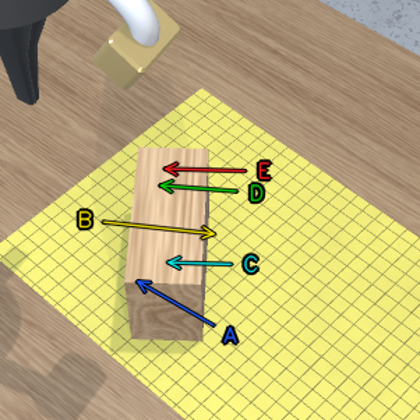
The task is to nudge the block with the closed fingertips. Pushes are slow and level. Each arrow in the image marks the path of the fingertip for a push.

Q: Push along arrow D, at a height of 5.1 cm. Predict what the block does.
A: It slides, and turns counterclockwise by about 30° (seen from above).
